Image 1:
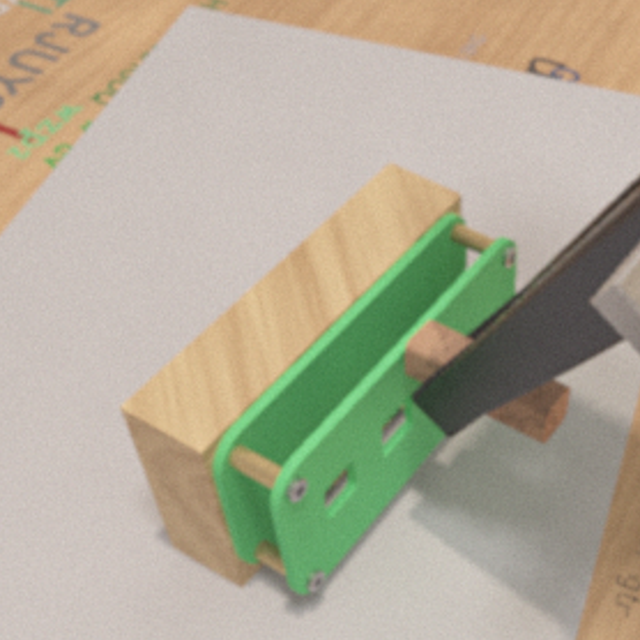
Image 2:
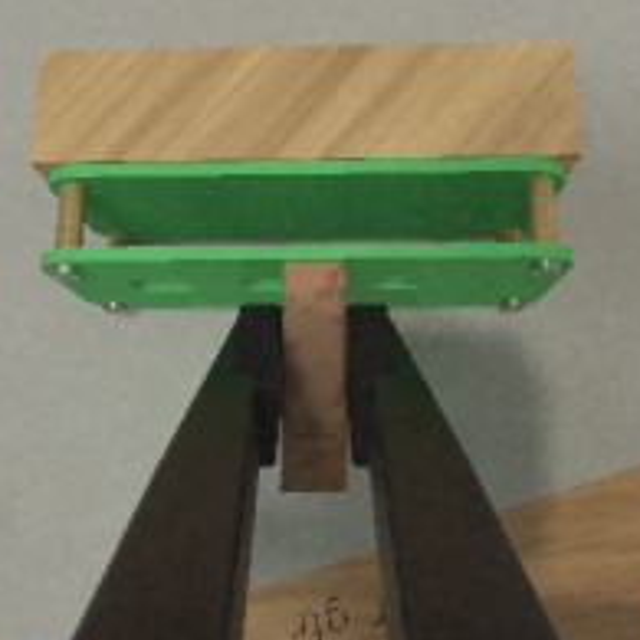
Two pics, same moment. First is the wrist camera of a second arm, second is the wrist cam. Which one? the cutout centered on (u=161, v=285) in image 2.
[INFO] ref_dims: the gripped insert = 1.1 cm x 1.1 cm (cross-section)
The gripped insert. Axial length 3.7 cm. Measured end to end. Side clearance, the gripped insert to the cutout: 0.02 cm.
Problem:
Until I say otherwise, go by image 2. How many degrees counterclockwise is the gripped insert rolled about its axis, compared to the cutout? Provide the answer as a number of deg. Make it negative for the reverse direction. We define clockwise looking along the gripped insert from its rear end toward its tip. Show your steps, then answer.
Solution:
Across its tip, its midline runs from [282, 267] to [345, 267]
Matched to the cutout, that would run from [282, 268] to [345, 267]
So it's rolled about 2° clockwise
=> -2
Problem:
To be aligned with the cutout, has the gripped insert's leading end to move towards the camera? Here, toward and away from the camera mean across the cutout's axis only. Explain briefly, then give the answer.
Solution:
Image 2: tip at [313, 267], cutout at [161, 285]
Image 1: tip at [418, 347], cutout at [340, 490]
Let g be the gap along the axis, d the offset away from image 2's camera, and s the offset to the right in image 2
s ≈ 28.3 mm
In image 2 it looks -3.9 mm out along the axis: 0.98 g + 0.19 d - 0.01 s = -3.9
In image 1 it looks -37.3 mm across the axis (down is positive): 0.57 d - 0.82 s = -37.3
Solving: g = 1.1 mm, d = -24.7 mm
=> no
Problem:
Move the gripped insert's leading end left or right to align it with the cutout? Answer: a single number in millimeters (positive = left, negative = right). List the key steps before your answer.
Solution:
Tip at [313, 267], cutout at [161, 285]
Gap along the axis ≈ 1.2 mm
Pushed straight in, it lands at [313, 261]
Its miss has a component of 151.7 px right
Scale that way ≈ 5.36 px/mm
Offset = 151.7 / 5.36 = 28.3 mm
=> 28.3
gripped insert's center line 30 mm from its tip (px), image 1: [530, 402]
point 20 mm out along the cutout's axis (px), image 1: [412, 529]
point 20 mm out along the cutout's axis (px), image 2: [155, 389]
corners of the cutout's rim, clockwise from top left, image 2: [126, 280], [184, 279], [193, 290], [138, 291]
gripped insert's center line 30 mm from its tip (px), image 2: [314, 446]
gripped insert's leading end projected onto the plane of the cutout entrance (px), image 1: [414, 345]
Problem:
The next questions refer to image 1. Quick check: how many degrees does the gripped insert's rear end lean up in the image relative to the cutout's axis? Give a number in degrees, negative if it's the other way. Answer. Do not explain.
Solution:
0
